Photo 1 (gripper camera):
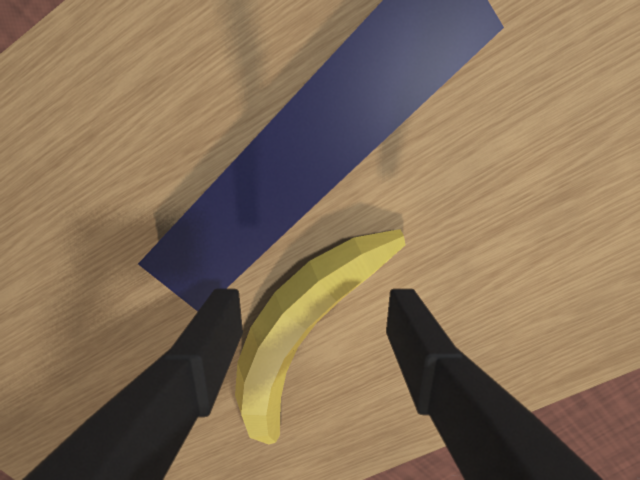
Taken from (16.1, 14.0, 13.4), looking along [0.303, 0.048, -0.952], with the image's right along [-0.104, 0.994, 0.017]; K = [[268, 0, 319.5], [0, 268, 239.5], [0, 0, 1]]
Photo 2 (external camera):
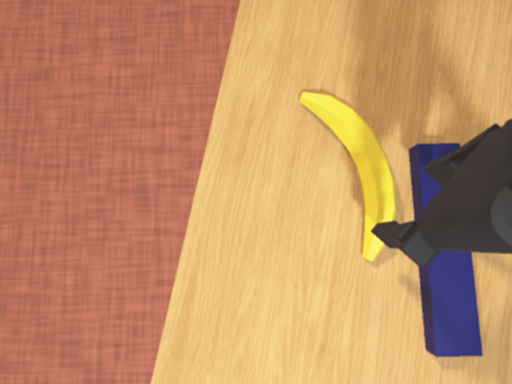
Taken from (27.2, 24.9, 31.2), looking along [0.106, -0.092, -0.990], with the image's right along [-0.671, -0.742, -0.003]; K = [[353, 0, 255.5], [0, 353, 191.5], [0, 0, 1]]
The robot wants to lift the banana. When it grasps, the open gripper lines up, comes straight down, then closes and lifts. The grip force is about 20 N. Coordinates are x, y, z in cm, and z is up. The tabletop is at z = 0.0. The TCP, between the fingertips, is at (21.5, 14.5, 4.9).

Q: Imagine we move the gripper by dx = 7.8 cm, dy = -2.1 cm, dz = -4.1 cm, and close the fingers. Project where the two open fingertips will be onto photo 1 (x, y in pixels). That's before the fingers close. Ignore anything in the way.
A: (221, 384) and (311, 383)

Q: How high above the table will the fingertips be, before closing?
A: 0.8 cm

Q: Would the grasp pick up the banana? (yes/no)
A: yes

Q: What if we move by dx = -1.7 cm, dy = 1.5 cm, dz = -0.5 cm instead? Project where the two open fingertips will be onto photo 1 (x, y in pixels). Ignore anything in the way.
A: (287, 266) and (432, 266)

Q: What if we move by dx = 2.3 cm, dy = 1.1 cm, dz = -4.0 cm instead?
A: (282, 308) and (381, 308)

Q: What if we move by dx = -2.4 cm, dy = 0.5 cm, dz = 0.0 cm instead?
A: (257, 251) and (414, 251)

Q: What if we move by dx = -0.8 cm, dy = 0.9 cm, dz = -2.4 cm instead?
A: (277, 267) and (397, 267)

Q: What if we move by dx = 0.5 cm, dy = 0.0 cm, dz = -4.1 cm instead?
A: (262, 275) and (365, 275)

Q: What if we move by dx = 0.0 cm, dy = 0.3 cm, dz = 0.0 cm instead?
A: (250, 312) and (395, 312)
